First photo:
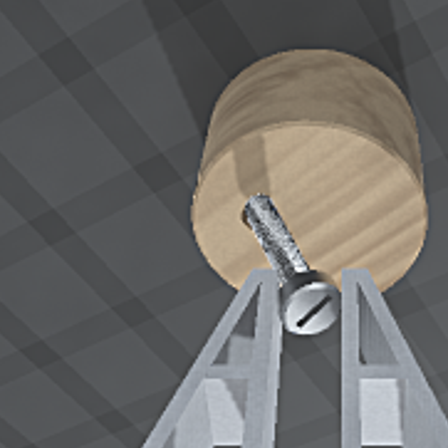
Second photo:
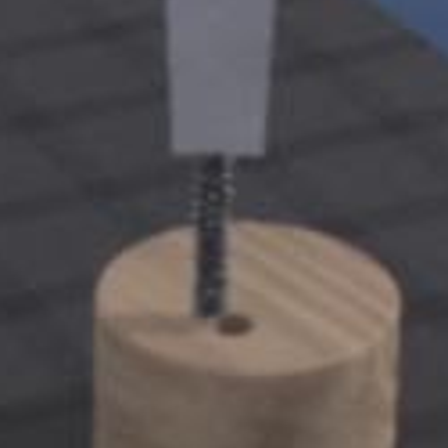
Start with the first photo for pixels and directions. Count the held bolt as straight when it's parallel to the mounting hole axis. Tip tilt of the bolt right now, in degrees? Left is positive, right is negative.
+20.4°
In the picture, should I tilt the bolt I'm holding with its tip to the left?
No
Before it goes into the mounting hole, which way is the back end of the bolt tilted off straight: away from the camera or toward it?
The back end is tilted 3.7° toward the camera.
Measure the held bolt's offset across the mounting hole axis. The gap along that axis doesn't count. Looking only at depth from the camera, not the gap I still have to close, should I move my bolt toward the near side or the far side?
Toward the far side.
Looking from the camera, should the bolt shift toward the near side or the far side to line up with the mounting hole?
Far side
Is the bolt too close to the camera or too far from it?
Too close
